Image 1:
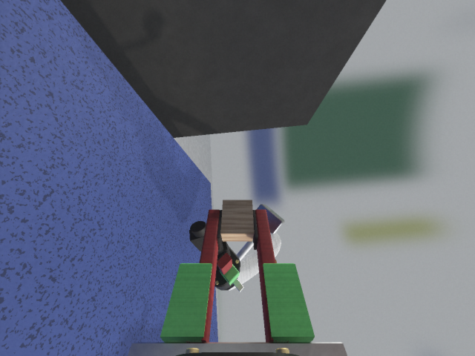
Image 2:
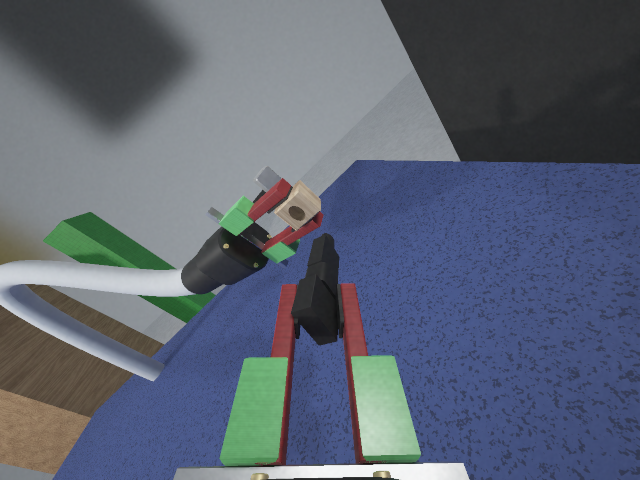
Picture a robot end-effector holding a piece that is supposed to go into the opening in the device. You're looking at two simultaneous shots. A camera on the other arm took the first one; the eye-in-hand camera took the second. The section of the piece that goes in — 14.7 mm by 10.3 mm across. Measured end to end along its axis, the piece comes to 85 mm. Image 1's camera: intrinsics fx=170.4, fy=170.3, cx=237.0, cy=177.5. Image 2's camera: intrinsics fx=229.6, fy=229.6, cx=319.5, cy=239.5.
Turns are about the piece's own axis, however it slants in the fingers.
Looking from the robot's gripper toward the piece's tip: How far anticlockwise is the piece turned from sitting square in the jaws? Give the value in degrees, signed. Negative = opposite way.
29
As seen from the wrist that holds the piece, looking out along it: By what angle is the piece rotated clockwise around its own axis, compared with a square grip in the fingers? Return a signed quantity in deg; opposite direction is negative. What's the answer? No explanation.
-29
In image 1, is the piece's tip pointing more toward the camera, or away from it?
toward
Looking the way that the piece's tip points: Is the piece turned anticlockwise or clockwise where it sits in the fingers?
anticlockwise
